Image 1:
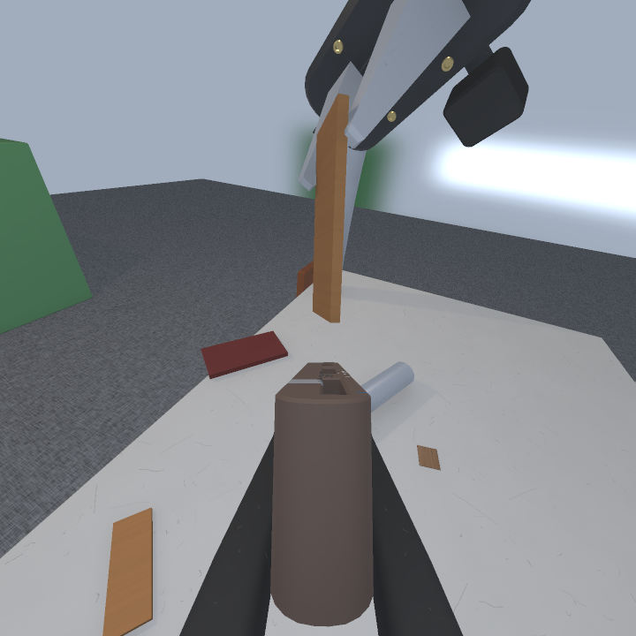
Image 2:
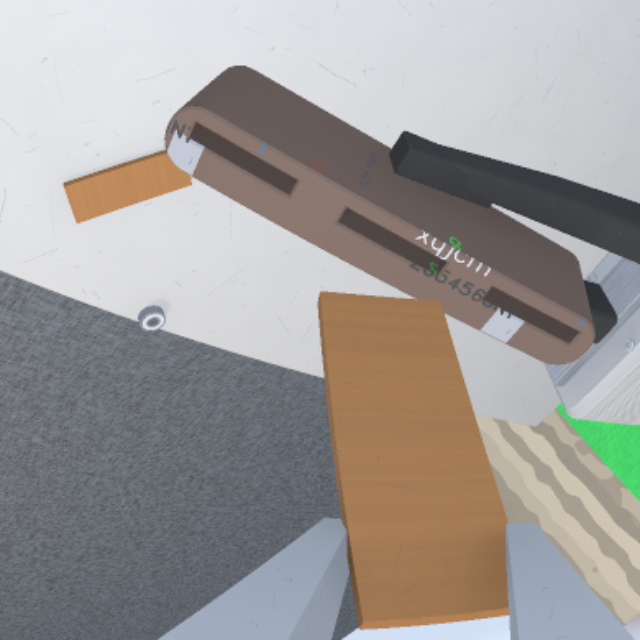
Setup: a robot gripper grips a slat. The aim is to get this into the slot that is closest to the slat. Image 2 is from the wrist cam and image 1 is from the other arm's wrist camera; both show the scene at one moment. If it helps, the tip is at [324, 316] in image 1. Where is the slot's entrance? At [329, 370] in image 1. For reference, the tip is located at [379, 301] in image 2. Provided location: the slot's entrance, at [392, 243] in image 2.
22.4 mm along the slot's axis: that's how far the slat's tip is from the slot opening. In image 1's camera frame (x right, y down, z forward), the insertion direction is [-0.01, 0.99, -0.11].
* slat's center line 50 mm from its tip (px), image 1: [328, 190]
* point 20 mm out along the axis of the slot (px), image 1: [329, 322]
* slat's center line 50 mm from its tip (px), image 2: [418, 488]
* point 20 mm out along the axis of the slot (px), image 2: [382, 289]
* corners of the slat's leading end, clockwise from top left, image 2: [320, 290], [440, 300], [436, 312], [317, 302]
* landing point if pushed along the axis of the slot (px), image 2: [390, 250]
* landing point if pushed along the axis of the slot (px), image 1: [324, 370]

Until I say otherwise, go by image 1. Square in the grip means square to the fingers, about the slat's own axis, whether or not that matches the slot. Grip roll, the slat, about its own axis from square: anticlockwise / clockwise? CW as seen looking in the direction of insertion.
clockwise

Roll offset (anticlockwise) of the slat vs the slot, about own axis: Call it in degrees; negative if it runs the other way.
16

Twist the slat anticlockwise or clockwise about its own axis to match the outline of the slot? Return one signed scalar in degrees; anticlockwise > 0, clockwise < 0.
-16

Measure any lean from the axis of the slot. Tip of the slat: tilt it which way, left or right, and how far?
2° to the right

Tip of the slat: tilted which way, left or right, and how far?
2° to the left

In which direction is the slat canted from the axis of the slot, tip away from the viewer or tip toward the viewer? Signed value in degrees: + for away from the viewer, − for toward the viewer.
16

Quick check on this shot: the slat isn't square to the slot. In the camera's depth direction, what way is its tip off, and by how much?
Away from the camera, 16°

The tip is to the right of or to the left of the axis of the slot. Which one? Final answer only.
left
